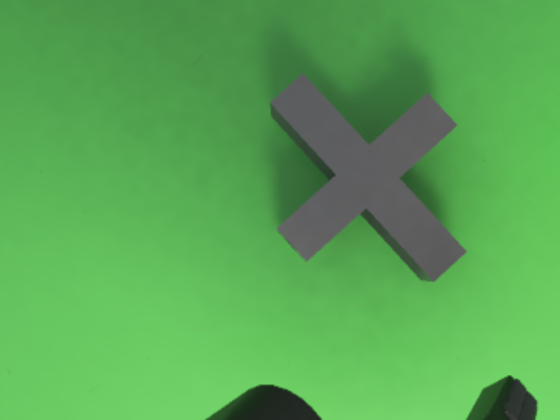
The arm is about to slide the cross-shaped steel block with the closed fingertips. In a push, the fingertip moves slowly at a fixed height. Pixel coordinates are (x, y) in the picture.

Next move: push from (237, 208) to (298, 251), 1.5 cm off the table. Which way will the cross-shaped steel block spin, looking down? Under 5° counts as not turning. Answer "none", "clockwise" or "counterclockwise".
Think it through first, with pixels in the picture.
In the picture, it goes mostly right.
The center of mass is at (364, 180).
The push's line passes below the center of mass.
Pushing right, below the center of mass, turns it counterclockwise.
Answer: counterclockwise
